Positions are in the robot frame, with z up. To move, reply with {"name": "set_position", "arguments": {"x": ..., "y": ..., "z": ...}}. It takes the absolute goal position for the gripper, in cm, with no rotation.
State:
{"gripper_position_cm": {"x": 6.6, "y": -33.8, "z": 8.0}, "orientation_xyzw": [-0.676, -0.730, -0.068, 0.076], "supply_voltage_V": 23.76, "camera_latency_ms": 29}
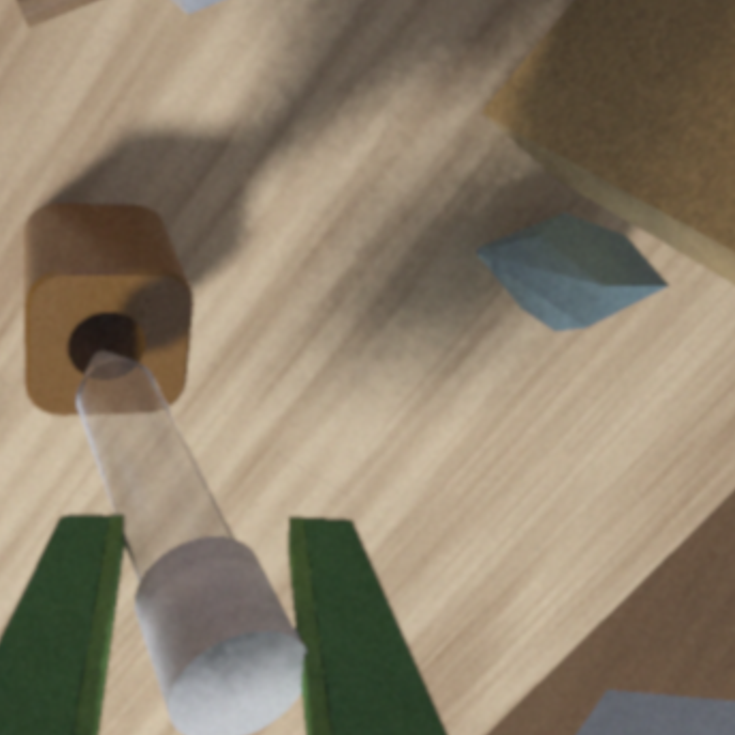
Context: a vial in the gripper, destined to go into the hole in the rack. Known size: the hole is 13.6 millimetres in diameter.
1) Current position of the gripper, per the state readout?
{"x": 6.6, "y": -33.8, "z": 8.0}

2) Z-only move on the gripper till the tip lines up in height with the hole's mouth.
{"name": "set_position", "arguments": {"x": 6.6, "y": -33.8, "z": 7.8}}

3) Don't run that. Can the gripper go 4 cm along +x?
{"name": "set_position", "arguments": {"x": 10.6, "y": -33.8, "z": 8.0}}
